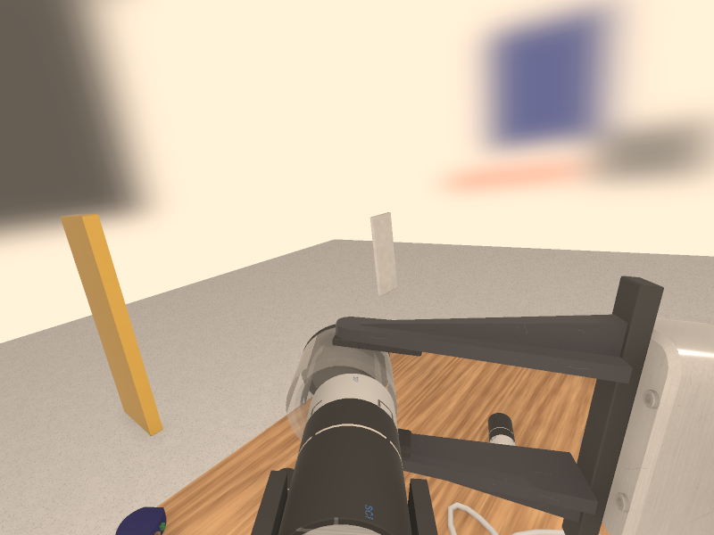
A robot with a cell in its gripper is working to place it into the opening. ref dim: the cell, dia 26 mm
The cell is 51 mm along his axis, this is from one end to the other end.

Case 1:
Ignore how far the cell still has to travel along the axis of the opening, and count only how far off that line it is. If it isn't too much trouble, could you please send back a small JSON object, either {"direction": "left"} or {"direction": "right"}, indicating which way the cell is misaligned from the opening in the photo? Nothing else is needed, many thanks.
{"direction": "right"}
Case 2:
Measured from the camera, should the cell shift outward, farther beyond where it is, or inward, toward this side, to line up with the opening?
Outward
